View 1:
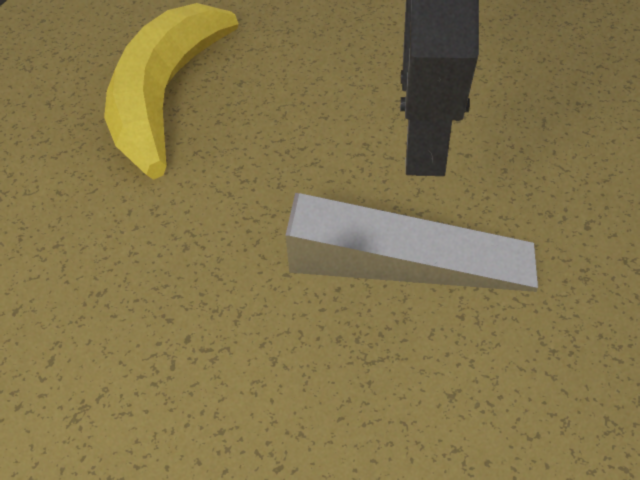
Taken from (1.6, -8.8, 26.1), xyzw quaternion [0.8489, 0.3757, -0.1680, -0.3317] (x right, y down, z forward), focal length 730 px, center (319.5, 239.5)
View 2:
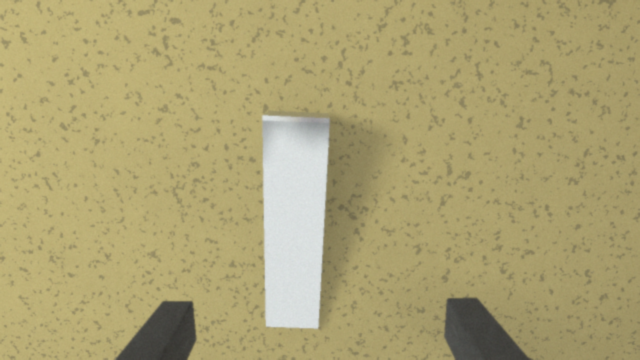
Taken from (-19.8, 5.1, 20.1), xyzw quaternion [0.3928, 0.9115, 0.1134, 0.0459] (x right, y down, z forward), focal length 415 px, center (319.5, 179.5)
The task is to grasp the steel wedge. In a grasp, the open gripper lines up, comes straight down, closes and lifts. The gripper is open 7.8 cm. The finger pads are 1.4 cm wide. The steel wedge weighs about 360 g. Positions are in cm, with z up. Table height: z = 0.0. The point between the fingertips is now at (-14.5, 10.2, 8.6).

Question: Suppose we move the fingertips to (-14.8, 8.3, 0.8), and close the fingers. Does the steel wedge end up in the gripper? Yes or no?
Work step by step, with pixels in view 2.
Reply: Open fingertips: (213, 201) and (375, 199)
Their height above the table: 0.8 cm
Way in: clear.
The fingers overlap it by 1.1 cm from their tips.
Width at the pads: 2.8 cm
Once gripped, the pads press on it head-on.
Weight: about 360 g
Center of mass: (295, 201), 0.0 cm horizontally from the middle of where it's gripped
The pads can hold that.
Answer: Yes

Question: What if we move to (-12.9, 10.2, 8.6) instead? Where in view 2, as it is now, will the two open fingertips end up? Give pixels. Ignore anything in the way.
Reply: (162, 354) and (407, 351)

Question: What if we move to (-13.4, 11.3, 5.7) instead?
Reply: (219, 314) and (419, 311)

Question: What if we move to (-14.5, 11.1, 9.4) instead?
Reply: (209, 355) and (473, 352)
